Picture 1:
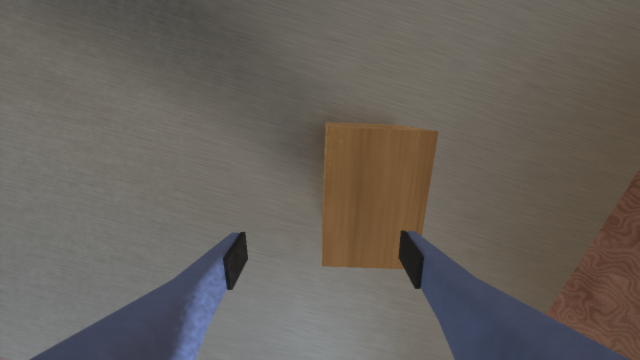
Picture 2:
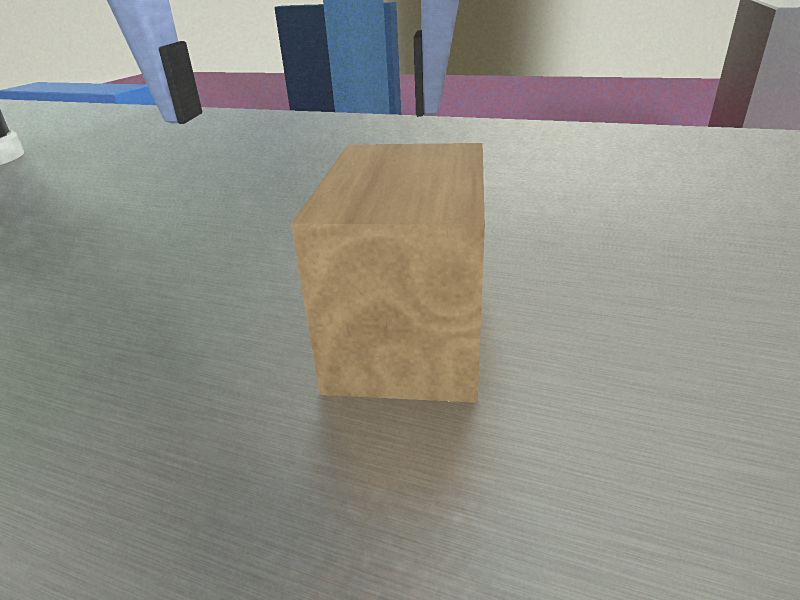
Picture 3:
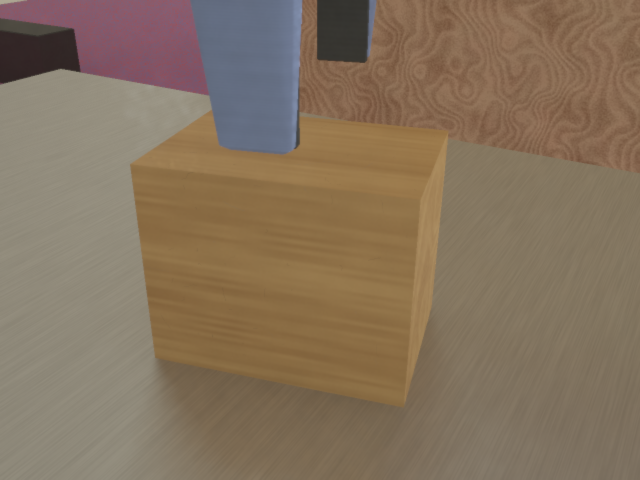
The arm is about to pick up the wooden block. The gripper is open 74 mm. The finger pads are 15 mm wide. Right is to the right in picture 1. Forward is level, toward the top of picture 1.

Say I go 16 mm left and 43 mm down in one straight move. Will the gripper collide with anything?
Yes
